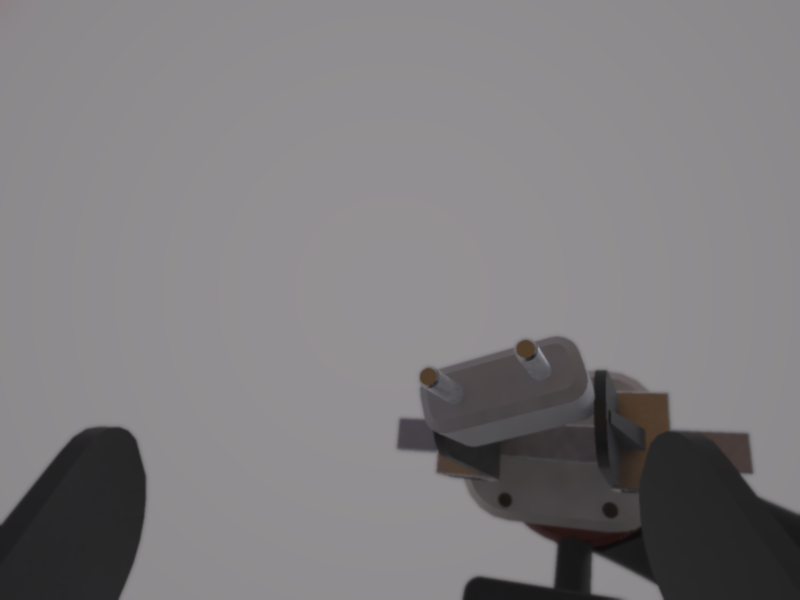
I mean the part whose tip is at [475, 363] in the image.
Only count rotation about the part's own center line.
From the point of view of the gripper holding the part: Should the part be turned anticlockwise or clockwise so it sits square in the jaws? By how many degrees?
16° anticlockwise
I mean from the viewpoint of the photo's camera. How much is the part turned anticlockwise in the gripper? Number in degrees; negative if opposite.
16
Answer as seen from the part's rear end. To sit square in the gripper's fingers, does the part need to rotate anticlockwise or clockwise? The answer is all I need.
anticlockwise
